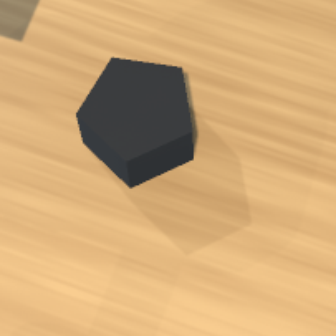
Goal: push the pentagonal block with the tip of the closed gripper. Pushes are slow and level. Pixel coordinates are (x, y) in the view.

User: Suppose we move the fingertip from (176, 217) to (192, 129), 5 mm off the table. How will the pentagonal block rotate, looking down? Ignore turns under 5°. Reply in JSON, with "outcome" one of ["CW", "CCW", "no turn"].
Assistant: {"outcome": "CCW"}
